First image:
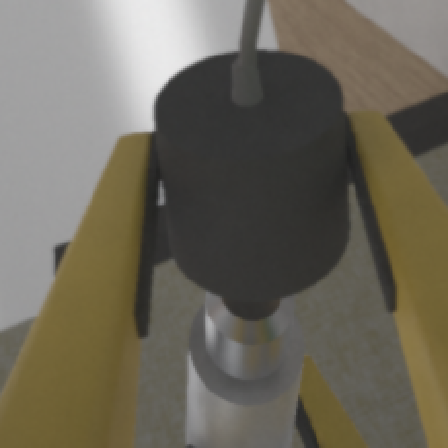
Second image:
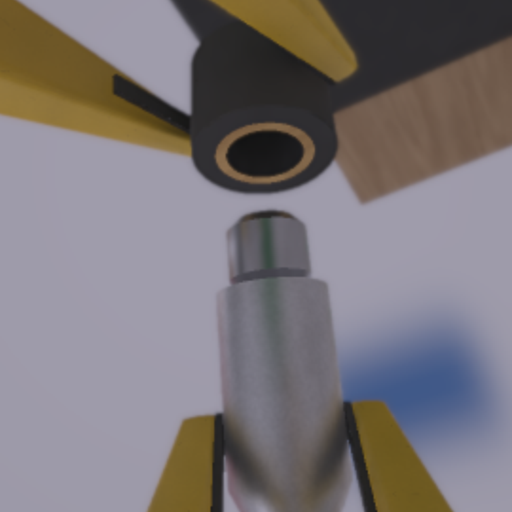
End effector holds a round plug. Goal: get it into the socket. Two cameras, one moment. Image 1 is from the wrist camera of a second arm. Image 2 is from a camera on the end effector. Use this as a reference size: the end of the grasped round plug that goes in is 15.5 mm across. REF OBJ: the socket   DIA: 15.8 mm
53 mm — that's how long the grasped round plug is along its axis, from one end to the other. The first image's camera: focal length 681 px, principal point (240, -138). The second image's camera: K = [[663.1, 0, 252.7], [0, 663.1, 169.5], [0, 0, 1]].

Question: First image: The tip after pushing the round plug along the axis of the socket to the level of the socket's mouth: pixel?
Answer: (244, 221)

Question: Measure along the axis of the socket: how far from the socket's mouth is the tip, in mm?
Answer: 13.8 mm

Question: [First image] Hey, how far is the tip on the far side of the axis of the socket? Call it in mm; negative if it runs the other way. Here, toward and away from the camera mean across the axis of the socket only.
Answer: 1.3

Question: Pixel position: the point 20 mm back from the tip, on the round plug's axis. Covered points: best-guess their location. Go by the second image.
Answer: (275, 324)

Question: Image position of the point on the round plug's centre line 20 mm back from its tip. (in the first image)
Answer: (245, 360)

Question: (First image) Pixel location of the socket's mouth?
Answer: (259, 226)

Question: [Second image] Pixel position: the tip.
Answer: (265, 219)

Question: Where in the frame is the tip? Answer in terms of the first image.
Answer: (251, 289)

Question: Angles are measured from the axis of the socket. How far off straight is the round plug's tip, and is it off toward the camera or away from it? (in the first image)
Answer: 11°, toward the camera

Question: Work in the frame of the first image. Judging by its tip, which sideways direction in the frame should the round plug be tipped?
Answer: Left

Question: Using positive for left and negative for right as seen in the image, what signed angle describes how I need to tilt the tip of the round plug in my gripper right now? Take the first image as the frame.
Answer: 7°

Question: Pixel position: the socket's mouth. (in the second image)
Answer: (265, 154)

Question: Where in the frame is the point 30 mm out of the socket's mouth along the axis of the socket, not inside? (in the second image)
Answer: (277, 290)

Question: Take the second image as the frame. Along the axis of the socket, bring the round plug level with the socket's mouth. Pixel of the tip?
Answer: (260, 162)

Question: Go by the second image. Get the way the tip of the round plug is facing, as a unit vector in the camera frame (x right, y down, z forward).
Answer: [-0.08, -0.92, 0.39]

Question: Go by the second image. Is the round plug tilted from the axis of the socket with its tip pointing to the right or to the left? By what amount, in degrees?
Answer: 0°
